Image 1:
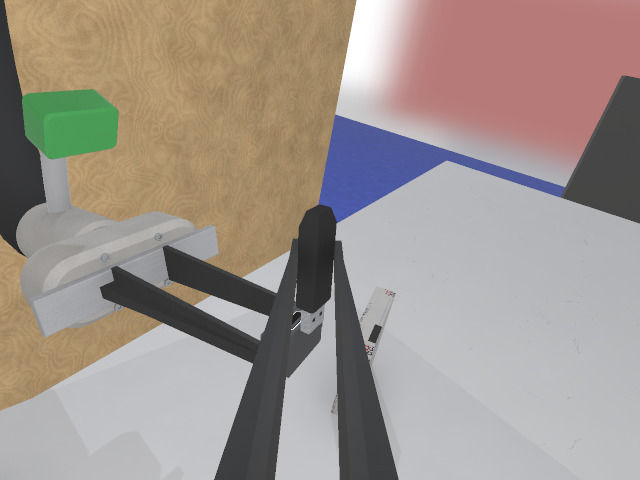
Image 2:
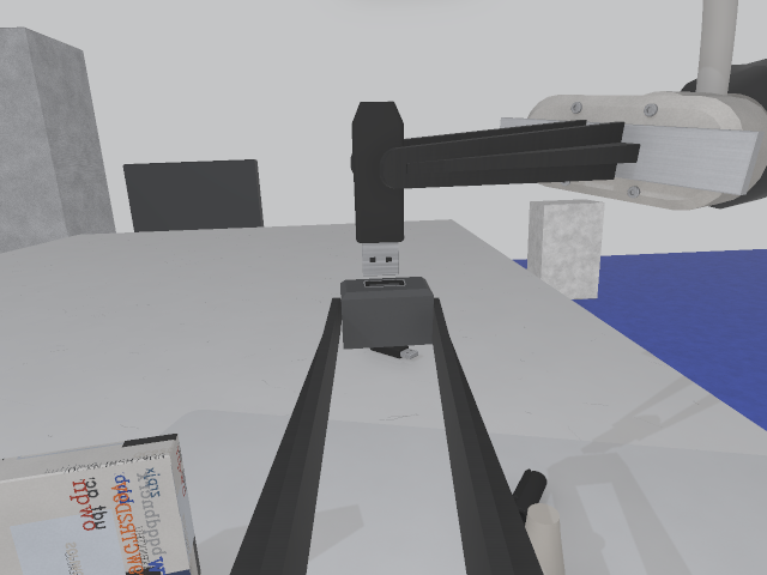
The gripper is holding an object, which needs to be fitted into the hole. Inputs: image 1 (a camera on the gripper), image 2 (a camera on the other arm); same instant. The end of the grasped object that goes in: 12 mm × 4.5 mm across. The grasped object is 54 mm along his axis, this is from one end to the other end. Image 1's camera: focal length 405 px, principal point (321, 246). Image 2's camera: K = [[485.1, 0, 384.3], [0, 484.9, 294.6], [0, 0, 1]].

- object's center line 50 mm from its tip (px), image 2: (377, 115)
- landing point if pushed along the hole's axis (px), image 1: (312, 326)
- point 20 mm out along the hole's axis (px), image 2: (384, 222)
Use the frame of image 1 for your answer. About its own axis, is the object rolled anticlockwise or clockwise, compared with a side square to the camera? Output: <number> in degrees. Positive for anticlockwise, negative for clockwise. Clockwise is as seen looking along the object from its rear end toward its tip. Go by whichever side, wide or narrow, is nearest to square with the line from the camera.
-31
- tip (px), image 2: (380, 273)
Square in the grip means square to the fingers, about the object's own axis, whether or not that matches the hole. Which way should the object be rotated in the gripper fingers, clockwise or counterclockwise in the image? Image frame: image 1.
Counterclockwise
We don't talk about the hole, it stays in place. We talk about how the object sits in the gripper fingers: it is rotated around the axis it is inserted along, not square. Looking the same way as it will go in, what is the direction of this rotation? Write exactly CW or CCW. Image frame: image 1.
CW
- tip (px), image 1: (312, 325)
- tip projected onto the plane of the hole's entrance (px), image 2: (380, 274)
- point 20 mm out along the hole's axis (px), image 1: (295, 281)
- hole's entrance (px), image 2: (384, 283)
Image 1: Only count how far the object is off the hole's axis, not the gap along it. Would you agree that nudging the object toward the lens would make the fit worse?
Yes
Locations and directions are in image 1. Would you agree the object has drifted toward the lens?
Yes
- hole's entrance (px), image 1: (294, 320)
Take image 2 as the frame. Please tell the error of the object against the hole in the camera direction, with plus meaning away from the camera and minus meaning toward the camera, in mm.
+8.5 mm
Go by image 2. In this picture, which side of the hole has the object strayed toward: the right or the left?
It has strayed toward the left.
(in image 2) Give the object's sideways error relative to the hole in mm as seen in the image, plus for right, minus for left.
-1.3 mm
